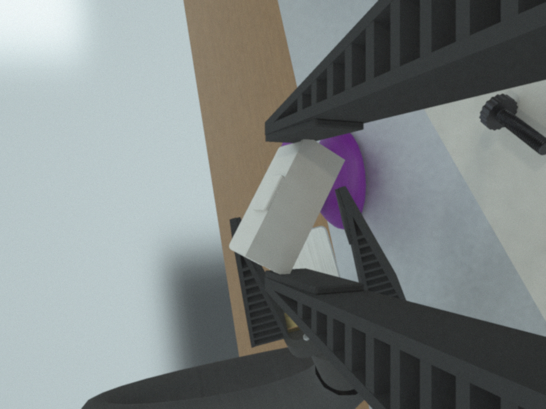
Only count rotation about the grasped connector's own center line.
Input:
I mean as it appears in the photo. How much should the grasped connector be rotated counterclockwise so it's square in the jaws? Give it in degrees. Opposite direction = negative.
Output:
28
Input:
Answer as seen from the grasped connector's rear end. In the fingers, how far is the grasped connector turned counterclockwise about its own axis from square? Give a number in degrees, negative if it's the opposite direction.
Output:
-28
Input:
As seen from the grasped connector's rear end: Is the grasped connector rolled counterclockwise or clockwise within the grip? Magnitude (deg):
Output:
clockwise, 28 degrees
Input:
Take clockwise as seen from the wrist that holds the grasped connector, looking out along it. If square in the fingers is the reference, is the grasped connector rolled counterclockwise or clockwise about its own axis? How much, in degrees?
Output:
clockwise, 28 degrees
